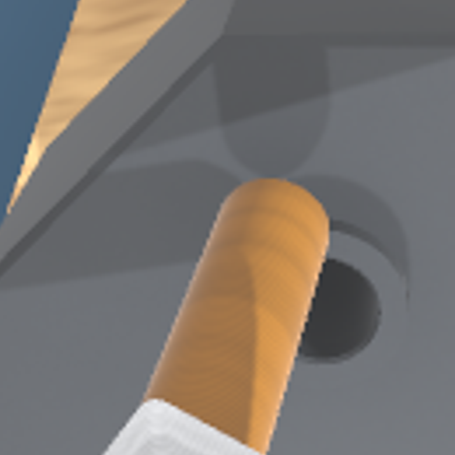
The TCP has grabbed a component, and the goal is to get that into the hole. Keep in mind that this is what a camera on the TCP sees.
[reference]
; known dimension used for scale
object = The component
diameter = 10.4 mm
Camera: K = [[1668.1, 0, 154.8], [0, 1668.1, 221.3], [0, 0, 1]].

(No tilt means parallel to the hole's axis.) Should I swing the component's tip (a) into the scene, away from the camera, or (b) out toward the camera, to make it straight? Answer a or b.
a
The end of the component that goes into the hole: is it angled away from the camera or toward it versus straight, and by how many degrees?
Toward the camera, 9.9°
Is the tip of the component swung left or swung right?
It's swung right.
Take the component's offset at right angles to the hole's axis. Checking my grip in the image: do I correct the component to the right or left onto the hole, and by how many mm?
Right, 5 mm
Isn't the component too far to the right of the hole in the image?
No
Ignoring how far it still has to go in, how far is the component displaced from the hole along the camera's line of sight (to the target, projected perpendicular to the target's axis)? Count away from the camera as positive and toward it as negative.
-9 mm
